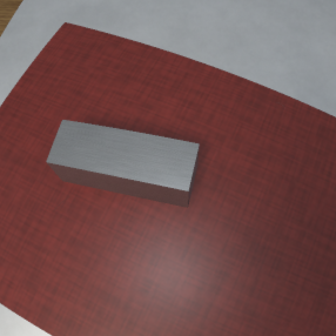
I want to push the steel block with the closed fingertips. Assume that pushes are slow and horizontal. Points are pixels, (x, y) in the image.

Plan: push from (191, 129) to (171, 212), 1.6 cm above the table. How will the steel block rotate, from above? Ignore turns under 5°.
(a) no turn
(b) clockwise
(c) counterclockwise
b

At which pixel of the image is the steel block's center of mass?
(124, 163)

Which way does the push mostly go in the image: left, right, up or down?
down
